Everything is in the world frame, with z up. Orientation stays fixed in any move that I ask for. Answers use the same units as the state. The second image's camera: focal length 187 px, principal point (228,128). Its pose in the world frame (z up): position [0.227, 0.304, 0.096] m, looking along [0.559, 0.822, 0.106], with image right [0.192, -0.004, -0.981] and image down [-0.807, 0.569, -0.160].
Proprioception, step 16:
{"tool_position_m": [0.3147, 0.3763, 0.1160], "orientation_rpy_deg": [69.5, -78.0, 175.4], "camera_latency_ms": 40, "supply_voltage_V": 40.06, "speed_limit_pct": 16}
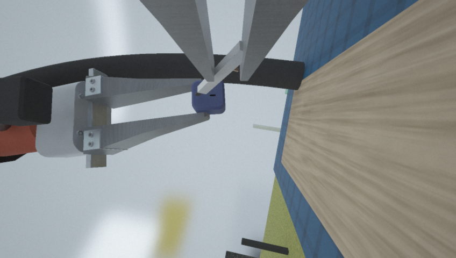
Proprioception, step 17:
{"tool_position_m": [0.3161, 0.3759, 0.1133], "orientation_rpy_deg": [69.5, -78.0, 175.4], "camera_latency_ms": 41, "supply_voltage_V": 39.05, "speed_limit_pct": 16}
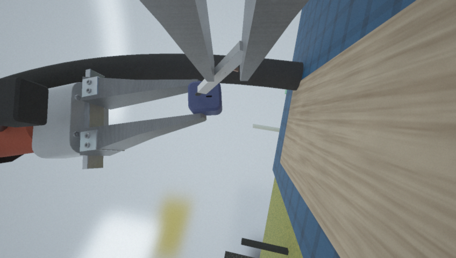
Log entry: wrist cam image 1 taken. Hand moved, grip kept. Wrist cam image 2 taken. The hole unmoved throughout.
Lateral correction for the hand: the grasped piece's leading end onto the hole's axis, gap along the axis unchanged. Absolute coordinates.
[0.3183, 0.3756, 0.1043]
